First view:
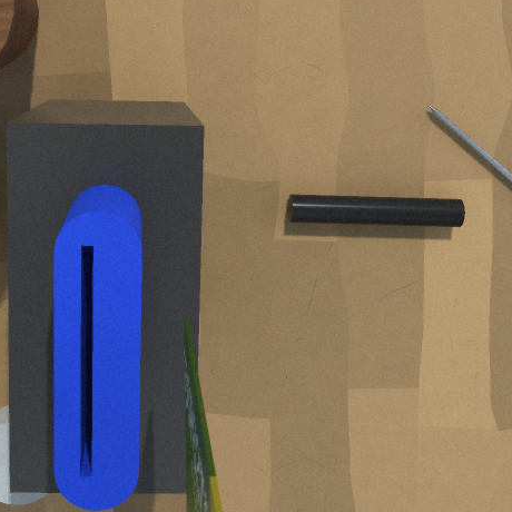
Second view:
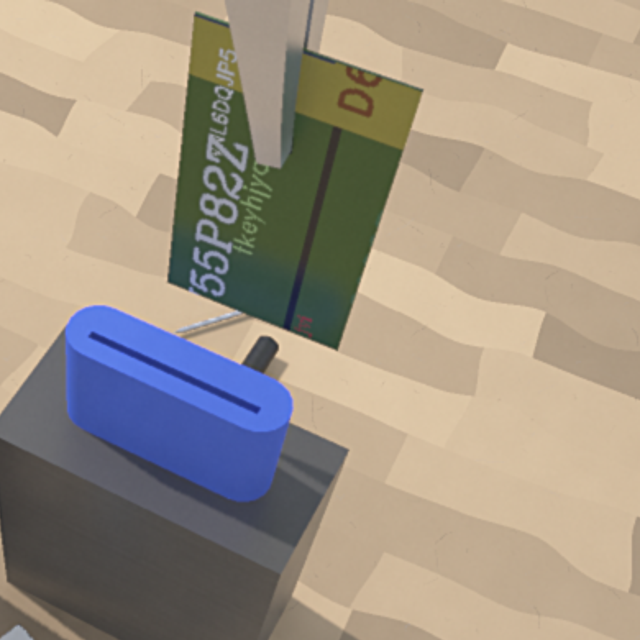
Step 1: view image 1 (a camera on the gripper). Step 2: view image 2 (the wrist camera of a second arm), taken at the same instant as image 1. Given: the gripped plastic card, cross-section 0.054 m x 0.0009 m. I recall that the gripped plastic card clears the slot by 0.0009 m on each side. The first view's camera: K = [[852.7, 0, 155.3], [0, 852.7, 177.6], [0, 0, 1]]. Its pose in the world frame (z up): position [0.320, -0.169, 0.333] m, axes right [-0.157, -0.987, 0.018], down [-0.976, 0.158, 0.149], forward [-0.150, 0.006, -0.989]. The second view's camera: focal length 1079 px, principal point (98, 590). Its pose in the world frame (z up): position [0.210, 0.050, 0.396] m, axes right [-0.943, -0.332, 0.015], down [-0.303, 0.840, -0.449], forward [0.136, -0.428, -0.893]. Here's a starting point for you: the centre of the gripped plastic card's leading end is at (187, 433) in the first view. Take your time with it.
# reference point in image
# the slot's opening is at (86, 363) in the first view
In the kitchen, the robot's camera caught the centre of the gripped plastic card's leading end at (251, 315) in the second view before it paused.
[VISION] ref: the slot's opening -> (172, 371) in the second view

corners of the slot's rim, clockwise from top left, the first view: (81, 245), (93, 245), (91, 477), (80, 477)
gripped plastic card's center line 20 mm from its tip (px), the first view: (192, 478)
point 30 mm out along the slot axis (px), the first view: (77, 419)
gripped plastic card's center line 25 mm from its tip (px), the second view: (264, 252)
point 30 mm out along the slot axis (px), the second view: (181, 300)
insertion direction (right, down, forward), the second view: [-0.02, 0.45, 0.89]
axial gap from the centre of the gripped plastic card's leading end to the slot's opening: 8.5 mm
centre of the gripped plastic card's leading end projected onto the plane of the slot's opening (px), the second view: (247, 335)
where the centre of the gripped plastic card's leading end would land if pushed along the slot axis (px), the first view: (185, 417)

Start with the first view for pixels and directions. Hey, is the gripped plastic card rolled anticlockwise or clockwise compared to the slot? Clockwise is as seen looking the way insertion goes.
anticlockwise

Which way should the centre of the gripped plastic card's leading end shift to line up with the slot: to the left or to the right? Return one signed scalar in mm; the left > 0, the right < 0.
23.1

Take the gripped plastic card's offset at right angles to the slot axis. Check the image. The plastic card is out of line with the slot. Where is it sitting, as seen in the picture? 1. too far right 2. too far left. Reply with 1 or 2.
1

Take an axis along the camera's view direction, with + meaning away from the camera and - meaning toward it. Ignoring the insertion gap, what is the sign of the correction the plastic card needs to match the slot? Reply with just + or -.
-
